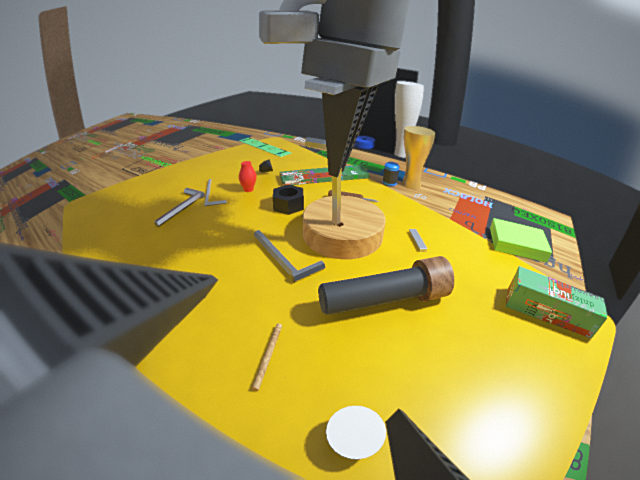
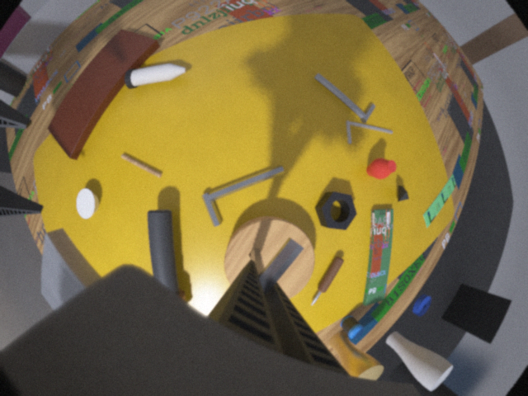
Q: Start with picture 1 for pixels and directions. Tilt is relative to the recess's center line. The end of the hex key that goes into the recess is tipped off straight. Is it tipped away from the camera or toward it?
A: away
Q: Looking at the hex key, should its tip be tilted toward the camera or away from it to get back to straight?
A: toward
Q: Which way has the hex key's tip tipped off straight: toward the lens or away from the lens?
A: Away from the lens, by 3.9°.
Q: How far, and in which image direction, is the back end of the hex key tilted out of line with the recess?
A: 2.1° to the left
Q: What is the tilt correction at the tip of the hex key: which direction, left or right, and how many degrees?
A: Left, 2.1°
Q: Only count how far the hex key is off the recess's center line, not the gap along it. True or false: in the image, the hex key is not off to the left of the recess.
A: False
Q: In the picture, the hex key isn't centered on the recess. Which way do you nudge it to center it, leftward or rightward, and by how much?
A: Rightward, 3 mm
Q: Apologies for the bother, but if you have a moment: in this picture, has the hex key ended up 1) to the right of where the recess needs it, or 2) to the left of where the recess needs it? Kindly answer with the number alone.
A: 2
